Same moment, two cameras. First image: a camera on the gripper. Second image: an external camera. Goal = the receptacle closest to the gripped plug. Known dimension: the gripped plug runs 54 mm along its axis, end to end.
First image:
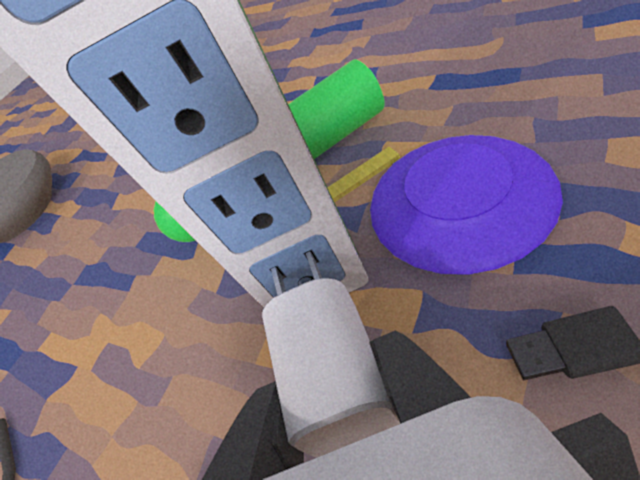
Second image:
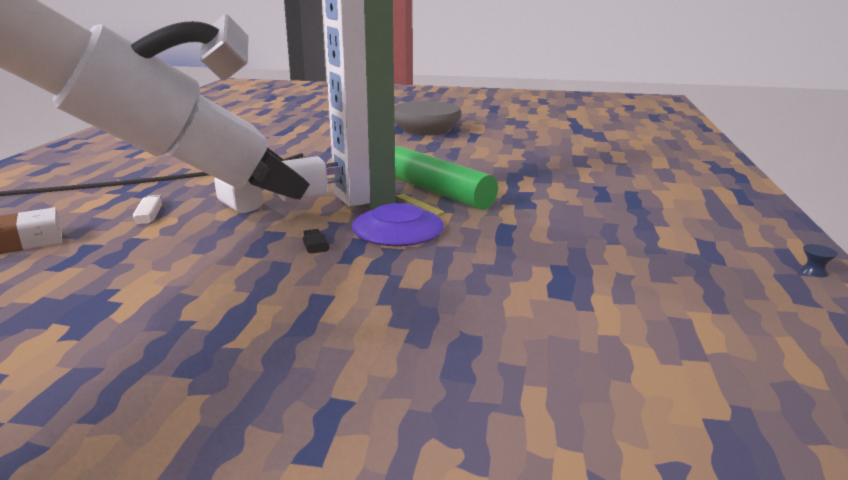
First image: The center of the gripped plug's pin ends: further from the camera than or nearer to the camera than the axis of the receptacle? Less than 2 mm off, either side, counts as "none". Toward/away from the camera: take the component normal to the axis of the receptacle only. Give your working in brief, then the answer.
The first image: tip at [298, 272], receptacle at [300, 273]
The second image: tip at [339, 172], receptacle at [340, 173]
Let g be the gap along the axis, d the offset away from the first image's camera, and s the offset to the right in the first image
s ≈ -0.5 mm
In the first image it looks -0.4 mm out along the axis: 0.8 g + 0.6 d = -0.4
In the second image it looks -1.0 mm across the axis (down is positive): 0.86 d + 0.51 s = -1.0
Solving: g = 0.1 mm, d = -0.9 mm
Final answer: none
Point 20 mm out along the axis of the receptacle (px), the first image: [315, 321]
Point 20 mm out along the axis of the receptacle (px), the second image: [318, 177]
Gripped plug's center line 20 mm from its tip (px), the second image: [318, 176]
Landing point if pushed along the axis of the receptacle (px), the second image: [339, 172]
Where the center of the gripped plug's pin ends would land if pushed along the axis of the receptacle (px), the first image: [298, 272]
